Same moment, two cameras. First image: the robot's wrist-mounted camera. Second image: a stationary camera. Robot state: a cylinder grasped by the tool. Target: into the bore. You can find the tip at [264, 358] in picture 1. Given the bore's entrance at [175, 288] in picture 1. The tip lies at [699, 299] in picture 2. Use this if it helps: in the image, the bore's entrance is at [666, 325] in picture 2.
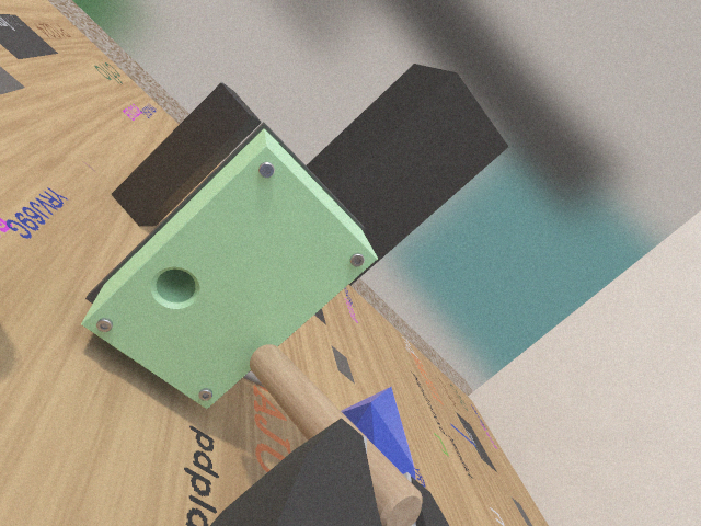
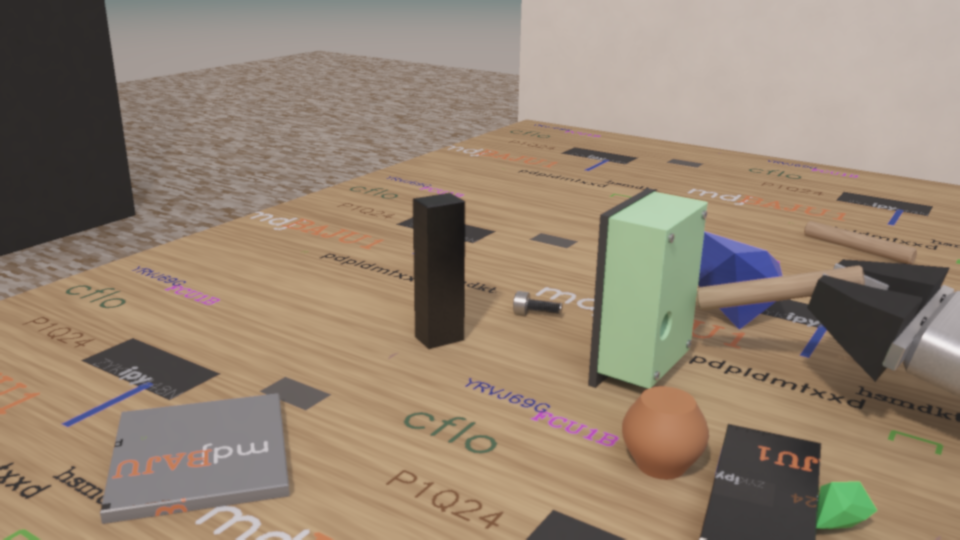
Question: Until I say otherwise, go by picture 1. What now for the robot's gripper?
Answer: Swing the cylinder's rear end 20 degrees left and 9 degrees away from the camera, pivoting on its tip. Shift the cylinder 33 mm left and 25 mm toward the camera. Then guide it straight in.
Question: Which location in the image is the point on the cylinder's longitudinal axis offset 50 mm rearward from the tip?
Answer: [331, 434]
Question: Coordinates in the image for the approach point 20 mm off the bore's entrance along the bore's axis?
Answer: [166, 318]
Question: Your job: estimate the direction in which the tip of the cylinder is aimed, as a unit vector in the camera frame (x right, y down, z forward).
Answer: [-0.52, -0.28, 0.80]
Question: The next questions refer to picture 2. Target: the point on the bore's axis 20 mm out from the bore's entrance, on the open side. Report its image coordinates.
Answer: [703, 335]
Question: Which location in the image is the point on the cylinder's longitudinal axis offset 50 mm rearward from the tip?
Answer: [793, 286]
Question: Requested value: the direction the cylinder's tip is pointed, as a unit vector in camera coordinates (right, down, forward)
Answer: [-0.87, 0.15, 0.46]
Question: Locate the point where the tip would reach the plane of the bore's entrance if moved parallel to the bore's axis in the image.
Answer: [695, 298]
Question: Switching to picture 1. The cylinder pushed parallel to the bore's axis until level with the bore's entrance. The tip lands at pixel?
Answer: [264, 355]
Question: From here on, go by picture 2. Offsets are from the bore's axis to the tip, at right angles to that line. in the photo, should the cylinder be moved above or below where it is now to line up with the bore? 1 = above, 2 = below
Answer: 2
